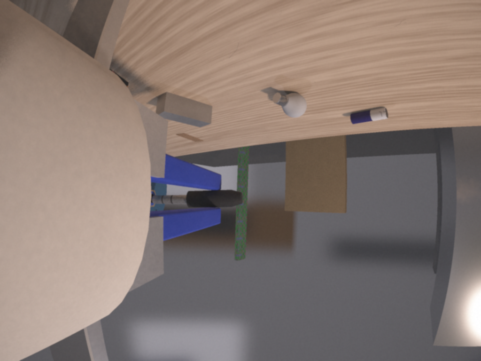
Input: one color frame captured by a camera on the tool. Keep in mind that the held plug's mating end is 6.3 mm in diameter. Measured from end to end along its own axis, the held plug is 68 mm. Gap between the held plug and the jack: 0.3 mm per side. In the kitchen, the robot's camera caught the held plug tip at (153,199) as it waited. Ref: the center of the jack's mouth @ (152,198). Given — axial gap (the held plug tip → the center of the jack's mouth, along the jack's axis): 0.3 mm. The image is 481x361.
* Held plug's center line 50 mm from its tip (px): (216,198)
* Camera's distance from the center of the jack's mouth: 18.8 cm
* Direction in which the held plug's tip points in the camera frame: [-0.99, 0.04, 0.16]
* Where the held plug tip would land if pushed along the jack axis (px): (152,199)
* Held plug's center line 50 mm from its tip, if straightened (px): (216,203)
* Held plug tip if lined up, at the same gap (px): (152,198)

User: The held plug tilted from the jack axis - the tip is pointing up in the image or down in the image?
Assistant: Down

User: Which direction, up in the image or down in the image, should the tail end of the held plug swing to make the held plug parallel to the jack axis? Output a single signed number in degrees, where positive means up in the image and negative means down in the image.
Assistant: -3
